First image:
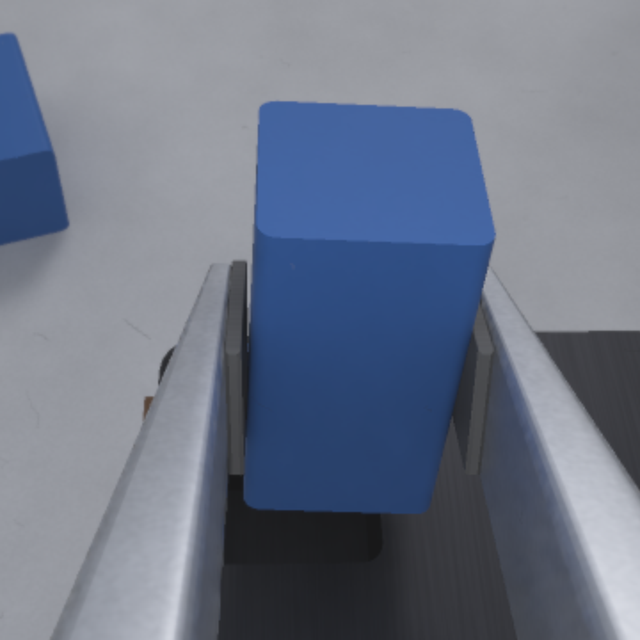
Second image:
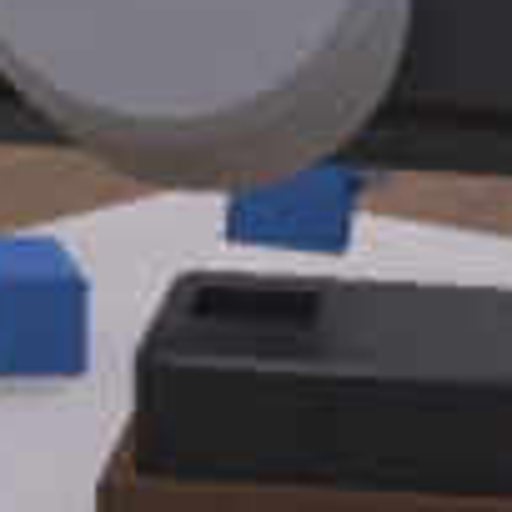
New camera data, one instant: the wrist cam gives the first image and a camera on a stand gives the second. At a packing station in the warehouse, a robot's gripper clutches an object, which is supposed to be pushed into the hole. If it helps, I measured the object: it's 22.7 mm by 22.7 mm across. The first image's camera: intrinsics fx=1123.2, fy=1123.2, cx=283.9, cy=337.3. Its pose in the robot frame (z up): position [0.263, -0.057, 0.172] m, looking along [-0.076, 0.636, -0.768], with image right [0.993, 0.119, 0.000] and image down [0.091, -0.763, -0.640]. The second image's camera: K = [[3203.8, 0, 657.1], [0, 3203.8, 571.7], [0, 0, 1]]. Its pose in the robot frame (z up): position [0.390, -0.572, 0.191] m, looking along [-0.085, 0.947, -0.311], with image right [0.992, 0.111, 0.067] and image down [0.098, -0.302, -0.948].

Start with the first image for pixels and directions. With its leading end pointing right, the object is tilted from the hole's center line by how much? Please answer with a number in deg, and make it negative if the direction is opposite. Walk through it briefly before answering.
Leading end at x=334, y=438
30 mm back along its center line: x=358, y=260
If it were straight, that would be at x=344, y=277
The difference has a component of 14.1 px right
At about 9.33 px/mm, that's 14.1 / 9.33 = 1.5 mm
Its rear end leans asin(1.5 / 30) = 3° that way, so its leading end points left
Answer: -3
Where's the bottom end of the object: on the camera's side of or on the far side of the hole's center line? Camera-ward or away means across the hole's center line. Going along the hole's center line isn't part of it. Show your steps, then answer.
The first image: leading end at x=334, y=438, hole at x=287, y=482
The second image: leading end at x=288, y=241, hole at x=256, y=303
Let g be the gap along the axis, d the offset away from the first image's camera, and s the offset to the right in the first image
s ≈ 6.1 mm
In the first image it looks 5.5 mm out along the axis: 0.54 g + 0.84 d - 0.03 s = 5.5
In the second image it looks 12.1 mm out along the axis: 0.97 g + 0.23 d - 0.03 s = 12.1
Solving: g = 13.0 mm, d = -1.6 mm
Answer: camera's side
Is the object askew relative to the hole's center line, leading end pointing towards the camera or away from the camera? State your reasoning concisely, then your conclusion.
If it were straight, the object would be seen about 35° from end-on
It's seen about 40° from end-on
Its rear end leans 40 - 35 = 5° away from the camera, so its leading end points towards the camera
Answer: towards
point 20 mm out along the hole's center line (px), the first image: x=287, y=394
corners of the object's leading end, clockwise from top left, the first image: x=247, y=370, x=415, y=376, x=432, y=514, x=243, y=509
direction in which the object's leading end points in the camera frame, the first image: [-0.05, 0.71, 0.71]
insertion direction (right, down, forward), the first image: [0.00, 0.64, 0.77]
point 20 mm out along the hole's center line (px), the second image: x=259, y=202
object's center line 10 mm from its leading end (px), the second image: x=293, y=190
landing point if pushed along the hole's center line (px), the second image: x=286, y=307
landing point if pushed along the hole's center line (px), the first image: x=331, y=493
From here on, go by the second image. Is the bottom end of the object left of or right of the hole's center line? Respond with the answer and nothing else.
right
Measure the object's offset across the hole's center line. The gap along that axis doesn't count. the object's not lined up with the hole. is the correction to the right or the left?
to the left
